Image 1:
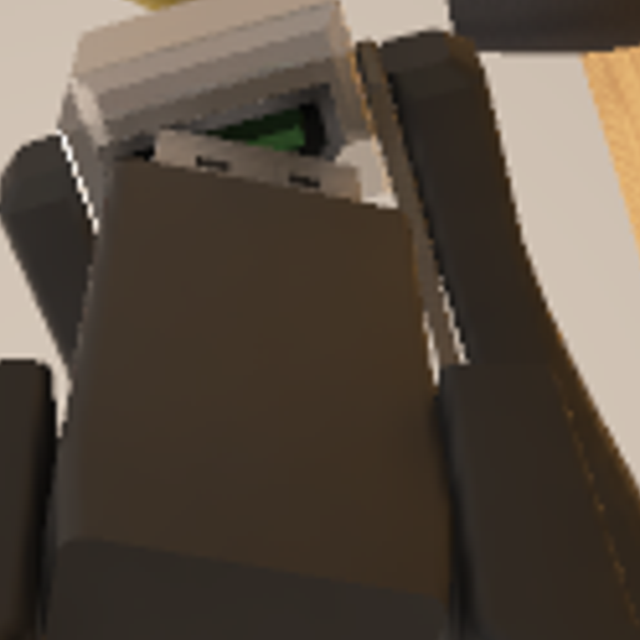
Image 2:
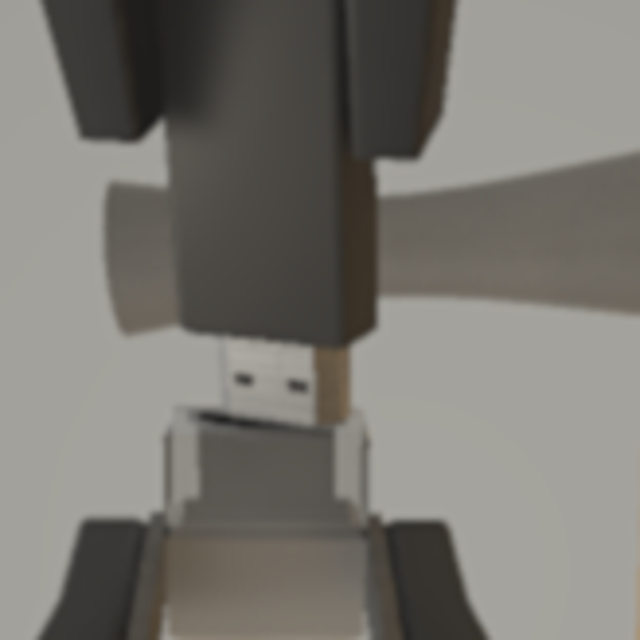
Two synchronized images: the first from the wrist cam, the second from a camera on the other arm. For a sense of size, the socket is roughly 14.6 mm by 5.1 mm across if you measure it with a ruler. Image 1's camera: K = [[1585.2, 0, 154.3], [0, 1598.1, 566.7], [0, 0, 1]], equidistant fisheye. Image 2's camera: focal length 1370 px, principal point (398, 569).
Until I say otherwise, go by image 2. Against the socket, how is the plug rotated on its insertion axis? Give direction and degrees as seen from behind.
Clockwise 28°
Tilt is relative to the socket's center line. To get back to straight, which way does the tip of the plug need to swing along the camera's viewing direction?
Toward the camera
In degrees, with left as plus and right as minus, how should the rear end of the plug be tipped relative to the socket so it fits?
-3°
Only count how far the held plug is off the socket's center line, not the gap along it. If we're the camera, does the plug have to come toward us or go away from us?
away from us
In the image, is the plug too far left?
No
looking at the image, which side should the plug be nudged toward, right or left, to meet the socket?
left
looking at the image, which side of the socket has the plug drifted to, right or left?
right
